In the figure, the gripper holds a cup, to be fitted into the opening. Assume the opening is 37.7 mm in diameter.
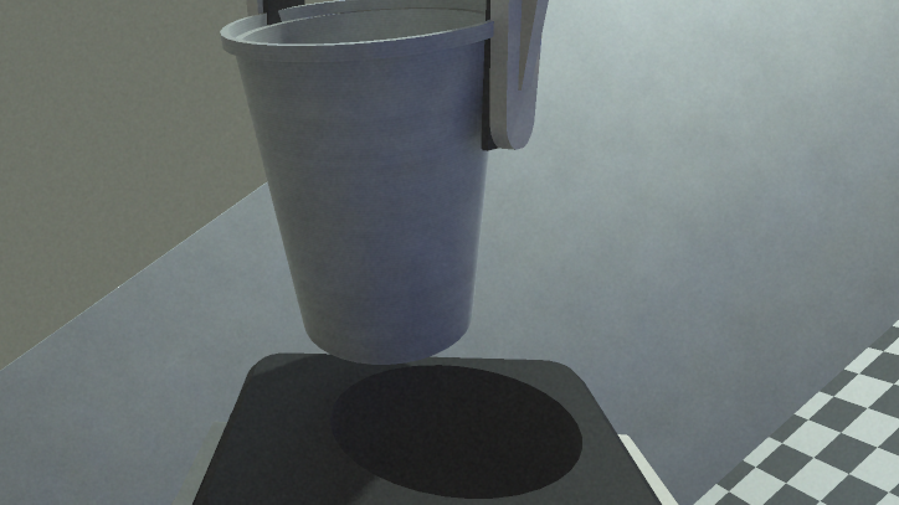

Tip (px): x=387, y=311
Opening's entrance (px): x=452, y=420
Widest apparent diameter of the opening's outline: 253 px
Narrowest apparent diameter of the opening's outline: 131 px
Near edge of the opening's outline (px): x=458, y=498
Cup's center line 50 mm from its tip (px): x=365, y=21
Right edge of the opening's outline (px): x=579, y=428
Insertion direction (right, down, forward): [-0.01, 0.99, 0.17]
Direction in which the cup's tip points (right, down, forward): [0.09, 0.93, 0.36]
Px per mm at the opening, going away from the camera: 3.4
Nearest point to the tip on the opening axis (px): x=455, y=351
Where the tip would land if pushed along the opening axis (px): x=385, y=372
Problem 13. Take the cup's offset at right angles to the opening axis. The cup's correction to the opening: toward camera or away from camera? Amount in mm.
Toward camera, 15 mm.
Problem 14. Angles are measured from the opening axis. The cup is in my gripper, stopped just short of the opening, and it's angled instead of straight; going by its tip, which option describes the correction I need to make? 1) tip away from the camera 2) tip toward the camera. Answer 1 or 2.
2
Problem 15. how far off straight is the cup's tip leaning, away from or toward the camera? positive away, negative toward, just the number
+12°
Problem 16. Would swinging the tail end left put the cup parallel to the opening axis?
No
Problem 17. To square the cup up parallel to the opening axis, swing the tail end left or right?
Right
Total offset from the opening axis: 18 mm
